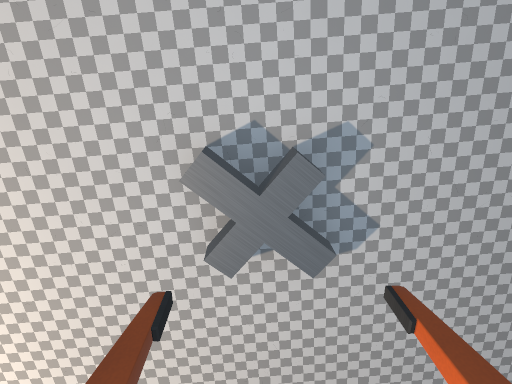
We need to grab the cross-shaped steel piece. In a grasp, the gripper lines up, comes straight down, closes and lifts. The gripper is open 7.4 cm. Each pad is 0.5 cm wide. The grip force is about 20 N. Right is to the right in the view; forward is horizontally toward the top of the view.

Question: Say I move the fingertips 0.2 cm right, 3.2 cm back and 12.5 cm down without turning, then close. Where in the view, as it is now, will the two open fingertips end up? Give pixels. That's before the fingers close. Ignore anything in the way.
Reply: [216, 225] and [310, 223]

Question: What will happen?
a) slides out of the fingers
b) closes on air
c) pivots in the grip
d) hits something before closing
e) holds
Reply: b
